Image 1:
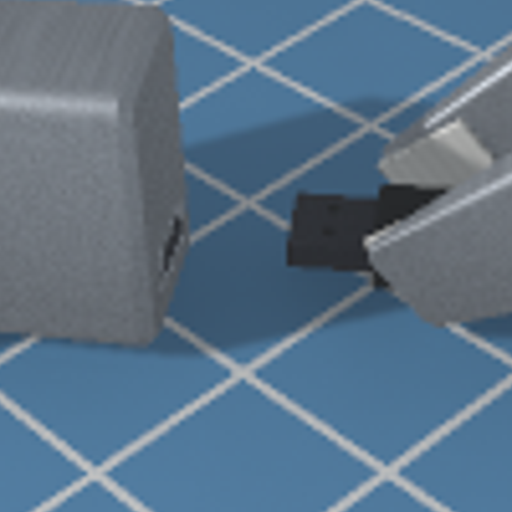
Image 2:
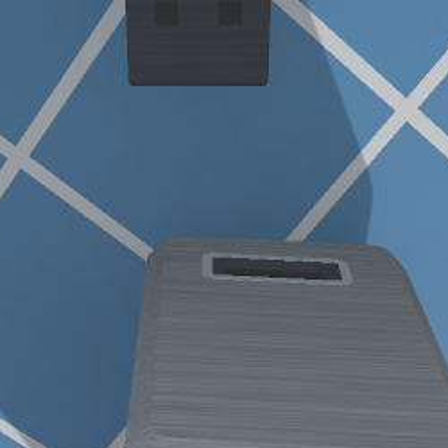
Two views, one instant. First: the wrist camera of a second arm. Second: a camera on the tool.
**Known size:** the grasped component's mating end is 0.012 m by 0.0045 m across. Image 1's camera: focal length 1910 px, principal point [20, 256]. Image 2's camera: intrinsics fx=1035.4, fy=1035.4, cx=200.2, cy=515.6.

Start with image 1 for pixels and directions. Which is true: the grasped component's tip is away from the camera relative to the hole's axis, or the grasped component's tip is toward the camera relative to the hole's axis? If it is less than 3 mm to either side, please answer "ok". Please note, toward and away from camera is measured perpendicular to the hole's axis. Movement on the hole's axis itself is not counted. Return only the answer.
Away

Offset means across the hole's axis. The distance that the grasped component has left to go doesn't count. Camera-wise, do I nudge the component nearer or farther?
nearer

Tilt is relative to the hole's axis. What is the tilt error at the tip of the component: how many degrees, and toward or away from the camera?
3.4° toward the camera

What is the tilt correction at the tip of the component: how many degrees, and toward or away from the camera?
3.4° away from the camera

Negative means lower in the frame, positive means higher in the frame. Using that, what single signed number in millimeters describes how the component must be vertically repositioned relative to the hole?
-3.9 mm

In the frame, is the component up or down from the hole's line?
It's up from the line in the frame.

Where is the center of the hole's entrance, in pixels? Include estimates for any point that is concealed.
[171, 245]

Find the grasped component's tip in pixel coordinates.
[291, 229]

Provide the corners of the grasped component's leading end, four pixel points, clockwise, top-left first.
[296, 191], [296, 215], [286, 267], [286, 243]

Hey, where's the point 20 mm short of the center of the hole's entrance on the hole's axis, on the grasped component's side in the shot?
[309, 257]

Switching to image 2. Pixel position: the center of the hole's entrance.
[276, 268]

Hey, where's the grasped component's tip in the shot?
[198, 81]

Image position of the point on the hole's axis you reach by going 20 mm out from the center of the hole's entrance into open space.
[298, 41]

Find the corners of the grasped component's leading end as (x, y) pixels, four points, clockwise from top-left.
[131, 76], [265, 76], [268, 86], [128, 86]

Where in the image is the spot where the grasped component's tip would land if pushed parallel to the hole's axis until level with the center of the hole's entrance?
[190, 257]

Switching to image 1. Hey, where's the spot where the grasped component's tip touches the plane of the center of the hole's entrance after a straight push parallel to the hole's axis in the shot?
[184, 220]

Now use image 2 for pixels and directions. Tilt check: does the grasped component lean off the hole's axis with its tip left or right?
Right

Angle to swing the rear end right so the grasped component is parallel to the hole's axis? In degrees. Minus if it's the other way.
3.0

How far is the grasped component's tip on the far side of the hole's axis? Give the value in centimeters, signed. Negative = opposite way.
0.14

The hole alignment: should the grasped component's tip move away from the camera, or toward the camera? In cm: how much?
0.14 cm toward
